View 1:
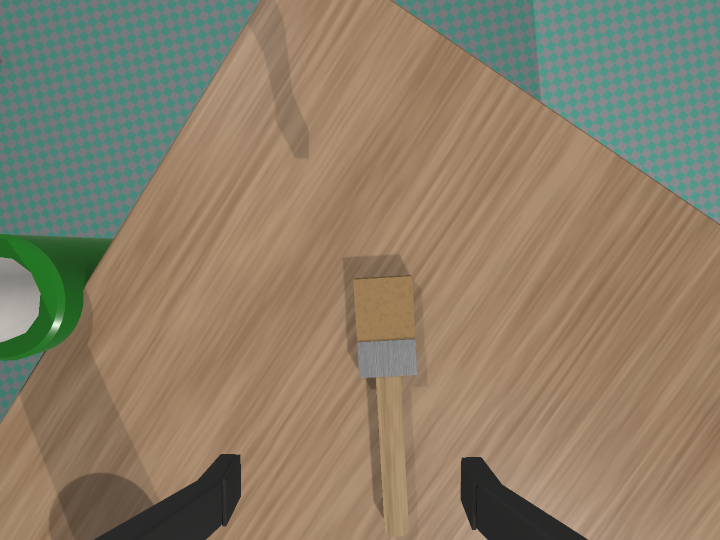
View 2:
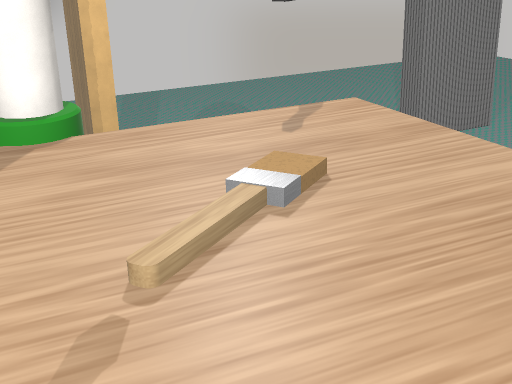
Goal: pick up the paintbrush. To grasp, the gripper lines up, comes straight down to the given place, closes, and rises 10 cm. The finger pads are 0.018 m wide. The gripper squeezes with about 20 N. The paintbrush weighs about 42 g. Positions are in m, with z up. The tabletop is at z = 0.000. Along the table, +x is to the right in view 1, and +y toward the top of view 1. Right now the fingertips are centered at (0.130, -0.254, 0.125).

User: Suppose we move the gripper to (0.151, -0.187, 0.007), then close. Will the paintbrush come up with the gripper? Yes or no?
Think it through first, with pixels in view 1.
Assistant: Open fingertips: (322, 285) and (448, 287)
Their height above the table: 0.007 m
Way in: clear.
The fingers overlap it by 0.005 m from their tips.
Width at the pads: 0.041 m
Once gripped, the pads press on it head-on.
Weight: about 42 g
Center of mass: (388, 381), 0.072 m horizontally from the middle of where it's gripped
The pads can hold that.
Answer: Yes

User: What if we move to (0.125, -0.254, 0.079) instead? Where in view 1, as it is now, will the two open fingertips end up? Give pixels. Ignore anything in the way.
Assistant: (260, 422) and (429, 424)

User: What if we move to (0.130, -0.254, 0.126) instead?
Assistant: (240, 477) and (461, 480)

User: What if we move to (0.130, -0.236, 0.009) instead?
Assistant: (293, 353) and (418, 355)

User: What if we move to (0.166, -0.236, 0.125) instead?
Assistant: (327, 434) and (549, 436)
